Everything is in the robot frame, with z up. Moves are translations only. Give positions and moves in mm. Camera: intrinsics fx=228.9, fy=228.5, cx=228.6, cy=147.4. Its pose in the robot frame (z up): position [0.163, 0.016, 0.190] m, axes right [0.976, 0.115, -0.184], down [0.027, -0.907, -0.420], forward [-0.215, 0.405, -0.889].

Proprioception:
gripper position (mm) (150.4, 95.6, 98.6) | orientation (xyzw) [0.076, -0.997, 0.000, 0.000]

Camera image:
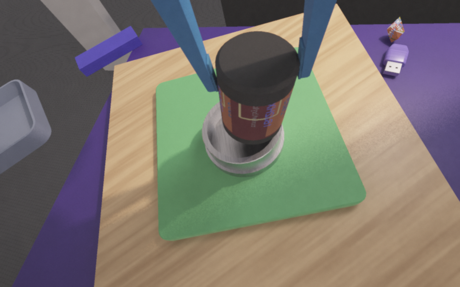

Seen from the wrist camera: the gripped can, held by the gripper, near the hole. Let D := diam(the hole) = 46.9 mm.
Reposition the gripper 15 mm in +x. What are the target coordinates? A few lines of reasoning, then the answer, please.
Now at (150.4, 95.6, 98.6)
Move by (15.0, 0.0, 0.0)
x: 150.4 + 15.0 = 165.4
y: 95.6 + 0.0 = 95.6
z: 98.6 + 0.0 = 98.6
So: (165.4, 95.6, 98.6)
